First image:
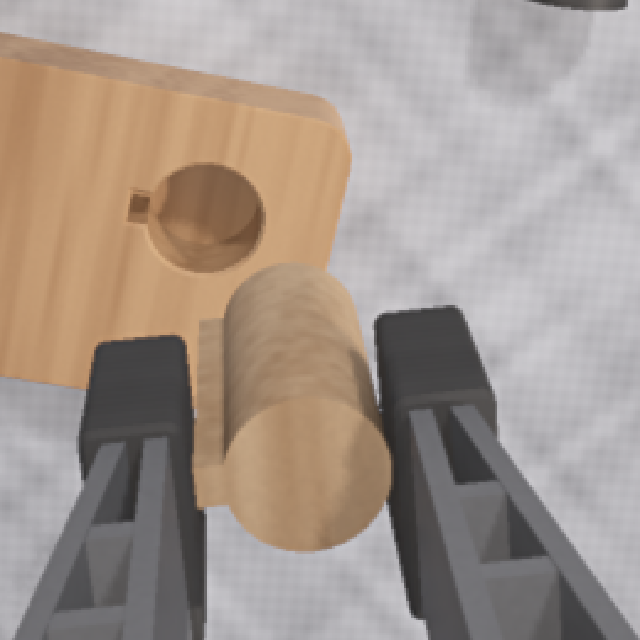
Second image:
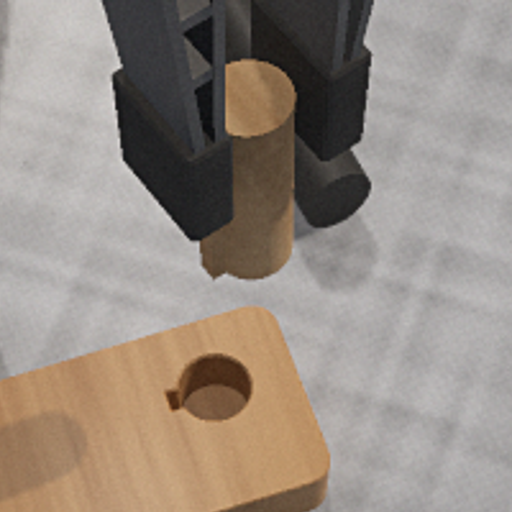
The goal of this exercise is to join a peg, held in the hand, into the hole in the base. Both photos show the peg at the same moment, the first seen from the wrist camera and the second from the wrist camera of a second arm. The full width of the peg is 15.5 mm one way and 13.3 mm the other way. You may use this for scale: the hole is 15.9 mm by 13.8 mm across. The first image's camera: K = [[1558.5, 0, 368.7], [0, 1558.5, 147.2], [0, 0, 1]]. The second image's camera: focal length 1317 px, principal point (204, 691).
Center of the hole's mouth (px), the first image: (204, 220)
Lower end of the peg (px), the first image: (290, 326)
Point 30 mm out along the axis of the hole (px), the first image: (201, 319)
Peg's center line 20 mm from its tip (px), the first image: (300, 412)
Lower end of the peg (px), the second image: (251, 245)
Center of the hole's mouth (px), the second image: (214, 387)
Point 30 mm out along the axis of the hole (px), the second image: (209, 293)
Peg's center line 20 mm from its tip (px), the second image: (249, 158)
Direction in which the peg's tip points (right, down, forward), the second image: [0.05, 0.32, 0.94]
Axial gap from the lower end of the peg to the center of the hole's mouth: 35.1 mm
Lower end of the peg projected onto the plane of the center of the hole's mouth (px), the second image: (251, 361)
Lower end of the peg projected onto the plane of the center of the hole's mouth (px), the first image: (277, 210)
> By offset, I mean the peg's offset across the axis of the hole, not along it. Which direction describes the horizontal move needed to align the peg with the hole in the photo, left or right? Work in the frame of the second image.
Left
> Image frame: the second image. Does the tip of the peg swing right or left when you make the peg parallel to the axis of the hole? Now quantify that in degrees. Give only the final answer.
1° left
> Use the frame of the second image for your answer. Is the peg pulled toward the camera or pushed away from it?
pushed
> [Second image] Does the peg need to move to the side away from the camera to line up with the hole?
No
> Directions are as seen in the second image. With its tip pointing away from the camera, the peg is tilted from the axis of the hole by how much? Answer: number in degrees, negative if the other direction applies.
-1
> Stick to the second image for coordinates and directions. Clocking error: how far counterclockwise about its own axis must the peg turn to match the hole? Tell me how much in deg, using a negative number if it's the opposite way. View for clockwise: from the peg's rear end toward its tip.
-17
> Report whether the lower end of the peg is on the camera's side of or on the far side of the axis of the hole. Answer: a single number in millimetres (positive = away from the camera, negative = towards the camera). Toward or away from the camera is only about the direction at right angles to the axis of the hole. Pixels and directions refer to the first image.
-0.8
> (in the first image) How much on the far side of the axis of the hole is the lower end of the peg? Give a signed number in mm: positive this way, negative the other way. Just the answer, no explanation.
-0.8
